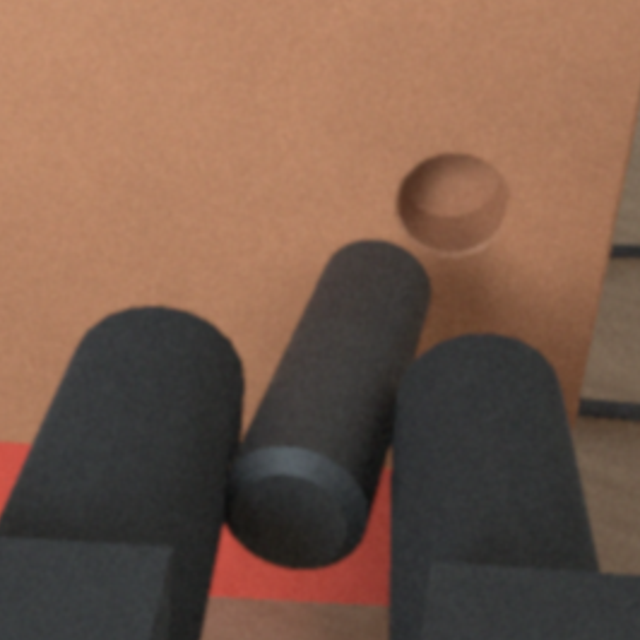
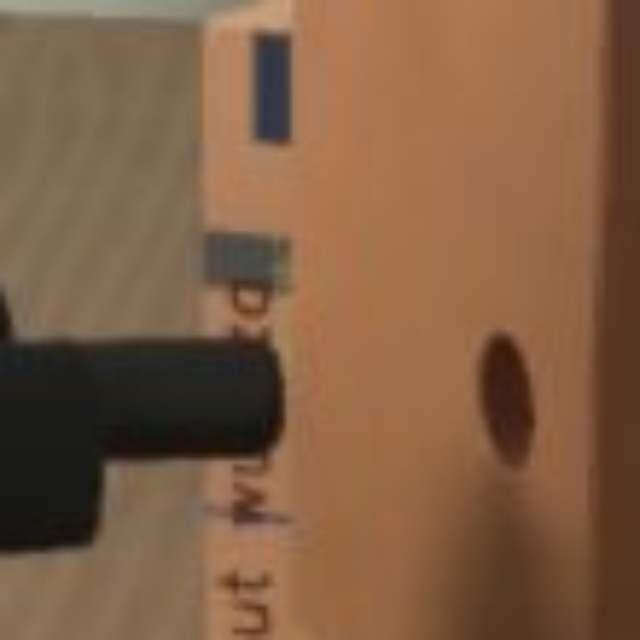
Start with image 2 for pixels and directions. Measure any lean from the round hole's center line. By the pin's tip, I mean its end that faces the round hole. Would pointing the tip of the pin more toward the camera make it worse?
Yes

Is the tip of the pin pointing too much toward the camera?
Yes

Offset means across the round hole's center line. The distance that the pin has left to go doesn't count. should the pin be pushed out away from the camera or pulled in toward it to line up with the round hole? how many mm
pulled in toward the camera, 7.7 mm

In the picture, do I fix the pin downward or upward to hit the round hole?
Fix it downward in the picture.

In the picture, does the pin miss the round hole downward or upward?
It misses upward in the picture.

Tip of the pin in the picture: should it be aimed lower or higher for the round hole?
higher
